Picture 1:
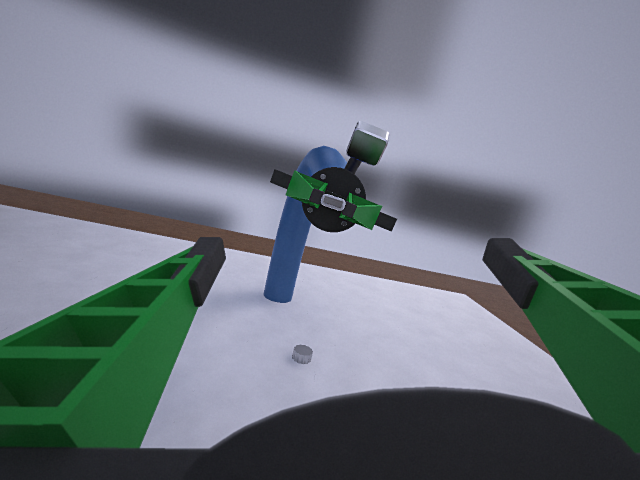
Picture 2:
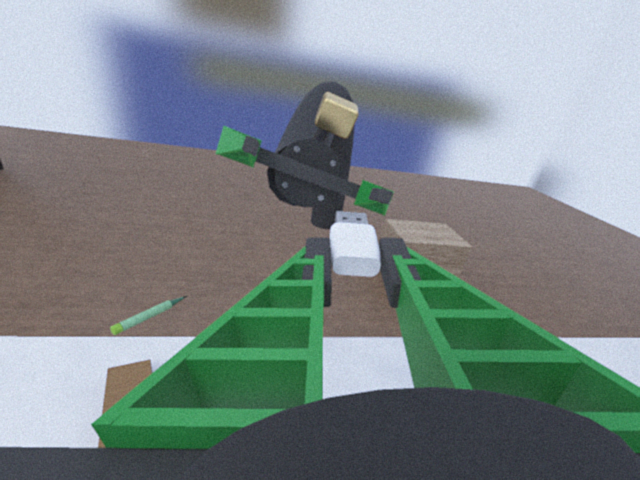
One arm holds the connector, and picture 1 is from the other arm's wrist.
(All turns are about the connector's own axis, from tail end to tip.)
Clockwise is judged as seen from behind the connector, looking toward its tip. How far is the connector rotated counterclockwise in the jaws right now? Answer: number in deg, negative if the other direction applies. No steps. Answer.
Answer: -4.1
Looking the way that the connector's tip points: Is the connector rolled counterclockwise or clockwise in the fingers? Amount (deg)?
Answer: clockwise, 4.1 degrees
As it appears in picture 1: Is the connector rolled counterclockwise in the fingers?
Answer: yes
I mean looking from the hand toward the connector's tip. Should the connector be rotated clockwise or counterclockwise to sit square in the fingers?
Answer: counterclockwise
